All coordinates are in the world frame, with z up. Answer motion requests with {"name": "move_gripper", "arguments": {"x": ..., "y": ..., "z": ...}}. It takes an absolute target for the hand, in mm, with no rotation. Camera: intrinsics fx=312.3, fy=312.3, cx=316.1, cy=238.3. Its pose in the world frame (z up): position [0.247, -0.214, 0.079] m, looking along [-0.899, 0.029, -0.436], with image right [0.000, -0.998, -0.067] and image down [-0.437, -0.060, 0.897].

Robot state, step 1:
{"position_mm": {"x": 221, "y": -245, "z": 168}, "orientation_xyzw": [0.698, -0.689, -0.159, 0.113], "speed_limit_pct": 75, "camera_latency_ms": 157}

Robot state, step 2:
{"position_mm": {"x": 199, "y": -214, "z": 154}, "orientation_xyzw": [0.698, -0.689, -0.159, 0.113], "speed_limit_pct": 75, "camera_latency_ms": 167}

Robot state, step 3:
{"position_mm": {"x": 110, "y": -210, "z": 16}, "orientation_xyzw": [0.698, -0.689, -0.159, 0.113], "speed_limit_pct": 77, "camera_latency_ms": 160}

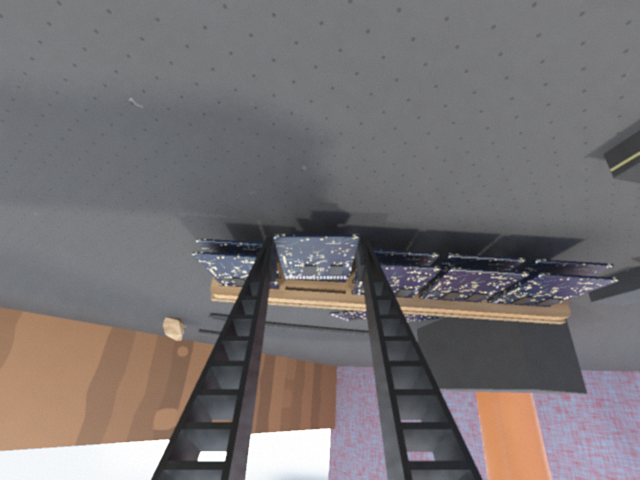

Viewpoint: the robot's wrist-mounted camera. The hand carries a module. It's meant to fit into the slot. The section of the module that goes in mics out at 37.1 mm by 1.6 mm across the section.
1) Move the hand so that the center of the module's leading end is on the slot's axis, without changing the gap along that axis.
{"name": "move_gripper", "arguments": {"x": 110, "y": -210, "z": 19}}
